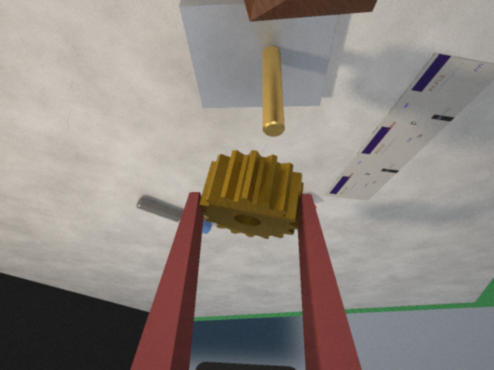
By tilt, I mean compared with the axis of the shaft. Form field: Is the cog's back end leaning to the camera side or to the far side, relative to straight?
The back end leans 3.8° to the far side.
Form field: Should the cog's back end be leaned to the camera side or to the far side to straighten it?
The back end should be leaned 3.8° to the camera side.
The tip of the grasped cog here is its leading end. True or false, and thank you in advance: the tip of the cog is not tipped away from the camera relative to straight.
True
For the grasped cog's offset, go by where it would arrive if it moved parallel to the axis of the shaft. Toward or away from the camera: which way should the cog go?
Toward the camera
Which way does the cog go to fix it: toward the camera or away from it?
Toward the camera, 2.1 mm.
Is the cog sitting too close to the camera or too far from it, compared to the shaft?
Too far
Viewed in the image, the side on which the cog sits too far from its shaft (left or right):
Left
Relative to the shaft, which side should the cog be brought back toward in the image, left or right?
Right
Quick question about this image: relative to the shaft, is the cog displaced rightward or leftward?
It's displaced leftward.
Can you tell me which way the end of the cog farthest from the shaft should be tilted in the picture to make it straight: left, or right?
Right
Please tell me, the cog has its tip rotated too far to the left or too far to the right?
Too far to the right.
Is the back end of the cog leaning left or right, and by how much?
Left, 9.5°
